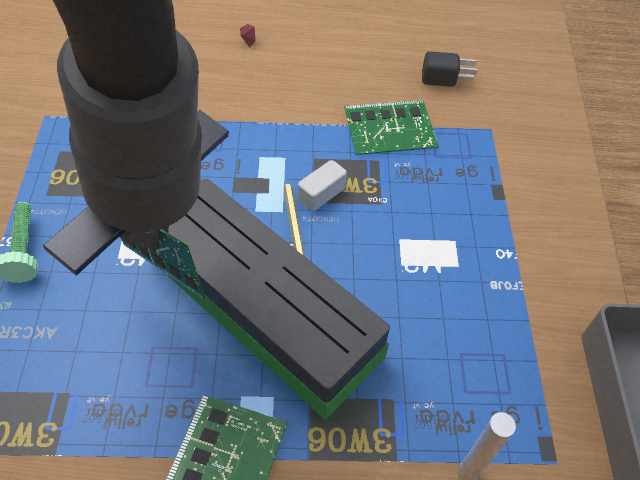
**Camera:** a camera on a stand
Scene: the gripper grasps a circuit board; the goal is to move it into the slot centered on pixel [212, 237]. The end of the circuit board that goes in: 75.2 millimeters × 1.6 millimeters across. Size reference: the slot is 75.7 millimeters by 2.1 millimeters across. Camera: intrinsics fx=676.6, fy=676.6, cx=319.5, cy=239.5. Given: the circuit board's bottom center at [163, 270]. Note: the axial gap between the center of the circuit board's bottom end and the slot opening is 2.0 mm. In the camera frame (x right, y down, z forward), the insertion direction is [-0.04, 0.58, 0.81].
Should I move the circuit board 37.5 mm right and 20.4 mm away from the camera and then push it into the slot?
Not yet. Swing the circuit board's tail end 4° right, pivoting on its bottom. Turn it 7° clockwise, as seen from its tail end. Then make that move, and slide it straight in.
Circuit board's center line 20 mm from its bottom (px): [156, 254]
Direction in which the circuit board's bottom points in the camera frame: [0.03, 0.58, 0.82]
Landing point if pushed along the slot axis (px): [164, 272]
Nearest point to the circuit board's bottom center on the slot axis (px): [212, 235]
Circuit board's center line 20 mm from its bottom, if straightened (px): [159, 254]
